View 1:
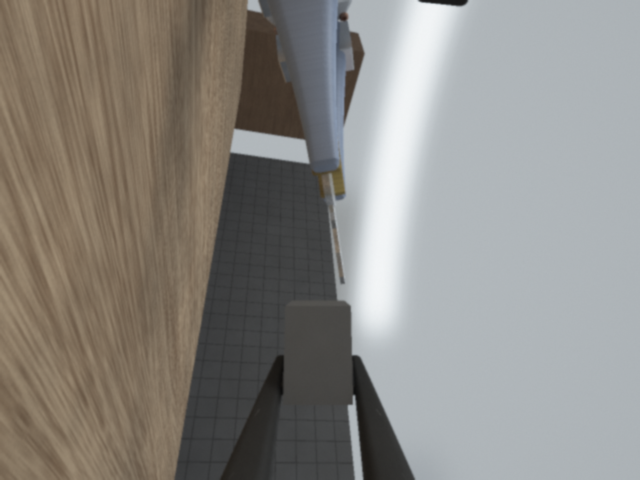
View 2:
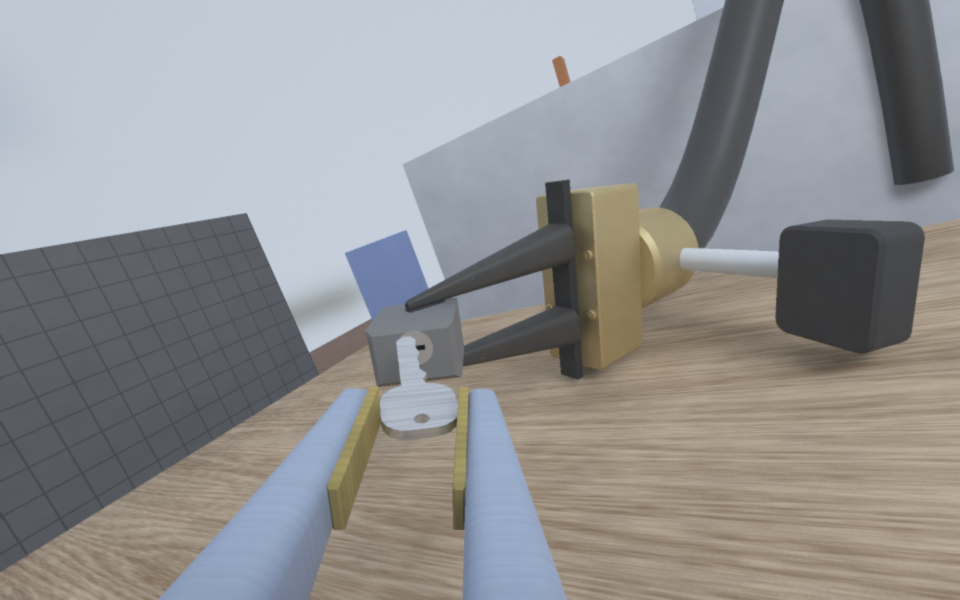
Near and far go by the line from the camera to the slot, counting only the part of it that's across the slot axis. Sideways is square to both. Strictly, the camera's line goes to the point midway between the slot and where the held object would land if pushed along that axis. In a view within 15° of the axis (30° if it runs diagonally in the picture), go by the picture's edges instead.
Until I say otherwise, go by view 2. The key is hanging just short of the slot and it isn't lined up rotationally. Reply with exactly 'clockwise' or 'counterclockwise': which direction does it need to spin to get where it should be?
counterclockwise
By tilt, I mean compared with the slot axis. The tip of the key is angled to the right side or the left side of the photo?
It is angled to the left side.
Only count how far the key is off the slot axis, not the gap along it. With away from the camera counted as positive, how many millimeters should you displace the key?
5.8 mm
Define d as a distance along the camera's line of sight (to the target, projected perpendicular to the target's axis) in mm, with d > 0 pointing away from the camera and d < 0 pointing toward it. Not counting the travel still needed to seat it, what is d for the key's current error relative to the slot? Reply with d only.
-5.8
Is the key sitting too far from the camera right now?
No
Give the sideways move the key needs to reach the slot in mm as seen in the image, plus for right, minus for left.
+3.9 mm
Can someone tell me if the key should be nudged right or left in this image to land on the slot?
It should be nudged right.
